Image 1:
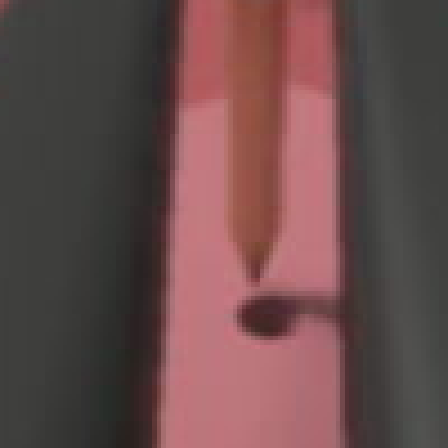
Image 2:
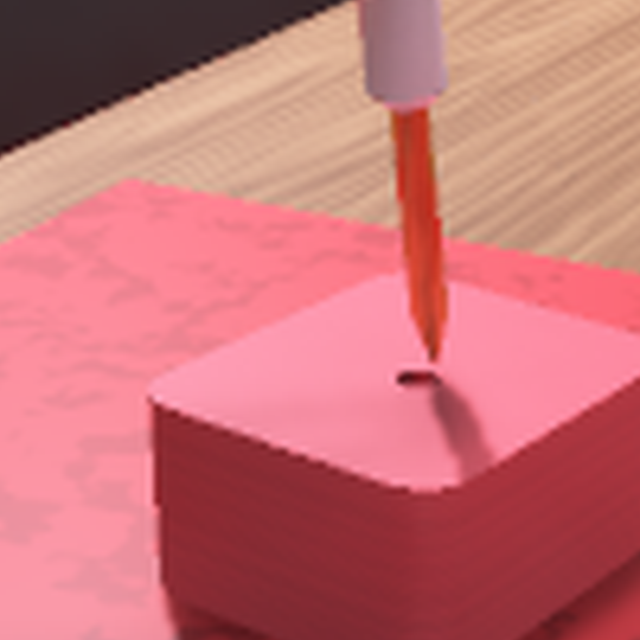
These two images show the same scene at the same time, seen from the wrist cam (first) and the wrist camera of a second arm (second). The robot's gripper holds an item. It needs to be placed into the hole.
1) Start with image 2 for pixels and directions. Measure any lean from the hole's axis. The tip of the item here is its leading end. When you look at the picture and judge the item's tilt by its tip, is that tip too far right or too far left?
The tip is too far right.

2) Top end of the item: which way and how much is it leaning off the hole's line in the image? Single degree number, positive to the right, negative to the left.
-6°

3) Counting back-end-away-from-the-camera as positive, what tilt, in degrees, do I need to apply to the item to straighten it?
3 degrees

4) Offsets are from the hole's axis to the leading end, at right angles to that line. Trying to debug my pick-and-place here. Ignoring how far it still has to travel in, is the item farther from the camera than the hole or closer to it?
Farther

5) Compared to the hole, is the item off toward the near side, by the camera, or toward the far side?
Toward the far side, 2.9 mm.

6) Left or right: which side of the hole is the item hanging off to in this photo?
right

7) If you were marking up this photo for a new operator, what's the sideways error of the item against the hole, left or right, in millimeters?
Right, 2.5 mm

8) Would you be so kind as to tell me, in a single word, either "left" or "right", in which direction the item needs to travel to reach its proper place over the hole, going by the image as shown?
left
